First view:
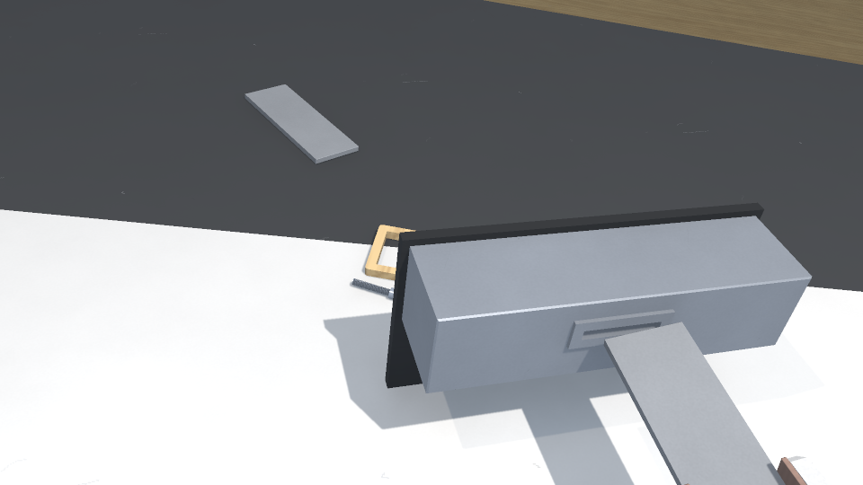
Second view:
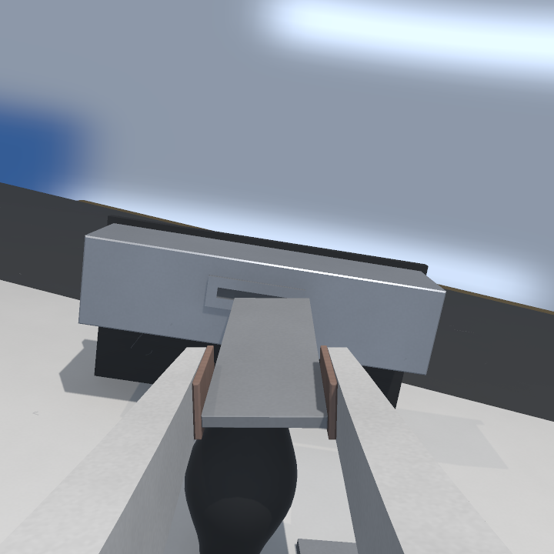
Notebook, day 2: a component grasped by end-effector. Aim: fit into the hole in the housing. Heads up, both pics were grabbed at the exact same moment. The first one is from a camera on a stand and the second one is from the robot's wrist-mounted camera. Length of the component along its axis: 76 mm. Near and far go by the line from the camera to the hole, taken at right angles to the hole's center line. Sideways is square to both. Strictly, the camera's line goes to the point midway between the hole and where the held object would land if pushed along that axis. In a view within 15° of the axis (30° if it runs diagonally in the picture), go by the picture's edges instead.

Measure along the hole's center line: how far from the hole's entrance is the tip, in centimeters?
0.23 cm
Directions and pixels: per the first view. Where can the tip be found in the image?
x=642, y=332
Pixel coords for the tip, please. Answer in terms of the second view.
x=271, y=301
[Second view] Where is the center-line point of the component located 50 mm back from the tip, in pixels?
x=267, y=365
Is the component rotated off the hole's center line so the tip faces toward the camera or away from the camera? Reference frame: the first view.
Toward
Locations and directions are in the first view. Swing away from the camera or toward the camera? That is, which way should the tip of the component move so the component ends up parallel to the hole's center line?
Away
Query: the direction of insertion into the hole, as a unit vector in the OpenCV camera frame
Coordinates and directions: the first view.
[-0.25, -0.63, 0.74]
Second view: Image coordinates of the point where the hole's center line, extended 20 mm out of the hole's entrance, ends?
x=252, y=315
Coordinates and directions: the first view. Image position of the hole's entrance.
x=622, y=330
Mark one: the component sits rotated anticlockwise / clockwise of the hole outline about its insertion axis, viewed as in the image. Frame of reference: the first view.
anticlockwise
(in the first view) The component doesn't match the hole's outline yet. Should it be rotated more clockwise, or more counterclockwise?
It should be rotated more clockwise.
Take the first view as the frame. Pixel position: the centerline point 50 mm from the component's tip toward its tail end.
x=724, y=474
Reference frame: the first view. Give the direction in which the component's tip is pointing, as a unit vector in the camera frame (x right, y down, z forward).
[-0.24, -0.67, 0.71]
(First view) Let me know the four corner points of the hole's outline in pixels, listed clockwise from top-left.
x=584, y=331, x=661, y=321, x=658, y=330, x=581, y=340
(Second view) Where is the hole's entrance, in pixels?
x=255, y=298
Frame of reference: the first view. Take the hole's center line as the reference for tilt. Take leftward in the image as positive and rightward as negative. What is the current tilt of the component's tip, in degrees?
-2°
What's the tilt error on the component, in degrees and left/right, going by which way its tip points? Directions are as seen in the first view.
2° right
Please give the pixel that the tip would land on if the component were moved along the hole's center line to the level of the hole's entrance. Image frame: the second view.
x=272, y=299
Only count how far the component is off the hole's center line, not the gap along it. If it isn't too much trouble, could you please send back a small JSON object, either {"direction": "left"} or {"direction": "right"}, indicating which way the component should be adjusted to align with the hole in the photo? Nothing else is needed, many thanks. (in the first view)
{"direction": "left"}
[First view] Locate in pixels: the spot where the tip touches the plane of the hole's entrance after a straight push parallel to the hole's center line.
x=639, y=327
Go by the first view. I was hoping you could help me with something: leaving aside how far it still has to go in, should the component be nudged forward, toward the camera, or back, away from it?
forward
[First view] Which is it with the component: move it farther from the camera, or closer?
Move it closer to the camera, 3.2 mm.
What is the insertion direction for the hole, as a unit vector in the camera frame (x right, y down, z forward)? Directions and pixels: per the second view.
[0.00, -0.23, 0.97]
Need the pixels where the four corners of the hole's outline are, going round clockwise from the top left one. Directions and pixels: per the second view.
x=217, y=287, x=293, y=299, x=291, y=309, x=216, y=297
